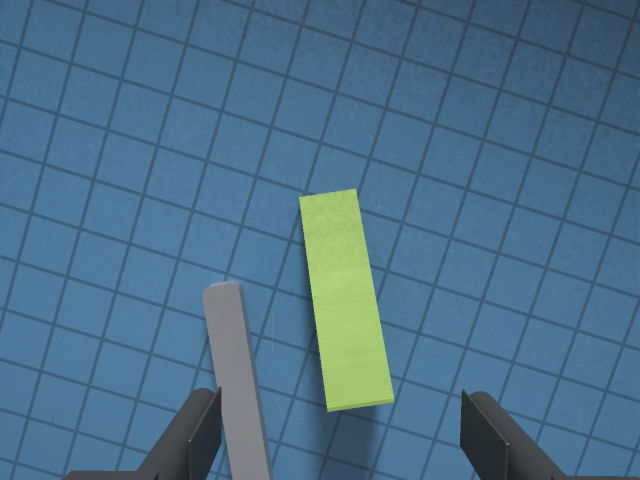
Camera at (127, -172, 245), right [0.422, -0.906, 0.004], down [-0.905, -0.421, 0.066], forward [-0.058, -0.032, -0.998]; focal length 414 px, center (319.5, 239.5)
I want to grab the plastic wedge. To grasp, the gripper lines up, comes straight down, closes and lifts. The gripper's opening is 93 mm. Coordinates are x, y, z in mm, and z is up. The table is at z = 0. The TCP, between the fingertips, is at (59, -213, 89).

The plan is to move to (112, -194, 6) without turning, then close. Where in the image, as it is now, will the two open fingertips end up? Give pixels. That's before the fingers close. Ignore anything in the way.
(261, 251) and (421, 253)

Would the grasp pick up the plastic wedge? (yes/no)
yes

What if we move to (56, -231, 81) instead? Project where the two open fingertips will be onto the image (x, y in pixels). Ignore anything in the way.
(262, 431) and (489, 433)

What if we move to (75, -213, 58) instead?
(251, 351) and (453, 353)

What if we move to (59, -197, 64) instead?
(201, 372) and (409, 375)

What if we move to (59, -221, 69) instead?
(248, 399) and (460, 401)
